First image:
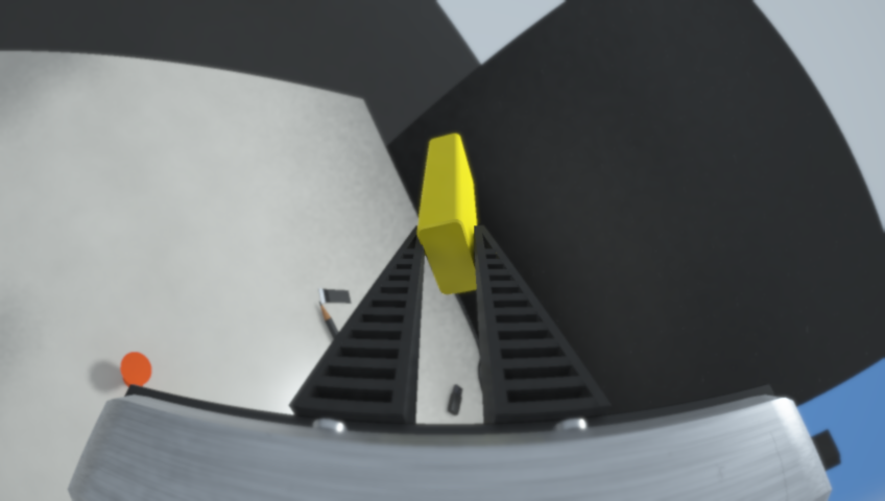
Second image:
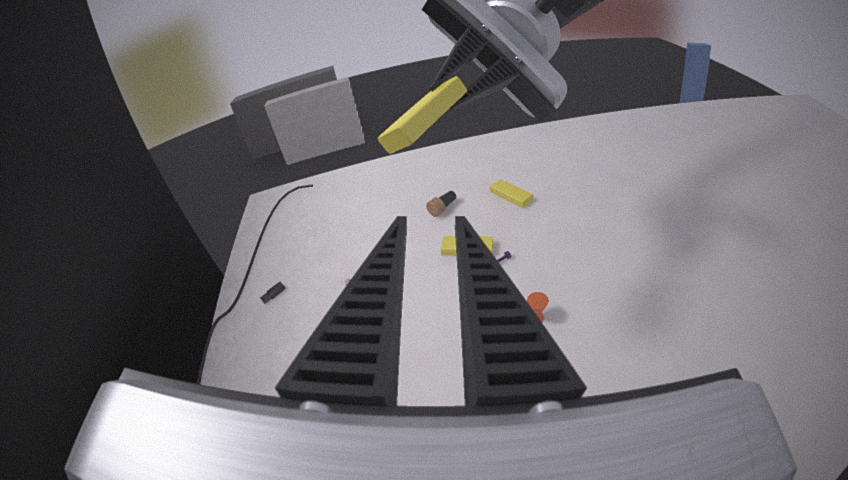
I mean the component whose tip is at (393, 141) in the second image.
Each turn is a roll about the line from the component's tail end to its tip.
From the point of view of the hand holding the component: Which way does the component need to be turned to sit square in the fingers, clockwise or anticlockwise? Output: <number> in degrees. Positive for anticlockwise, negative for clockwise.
-15
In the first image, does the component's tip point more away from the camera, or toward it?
Away
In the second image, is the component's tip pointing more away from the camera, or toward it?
Toward
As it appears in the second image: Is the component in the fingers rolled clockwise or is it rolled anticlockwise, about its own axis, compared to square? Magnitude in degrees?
Clockwise, 15°
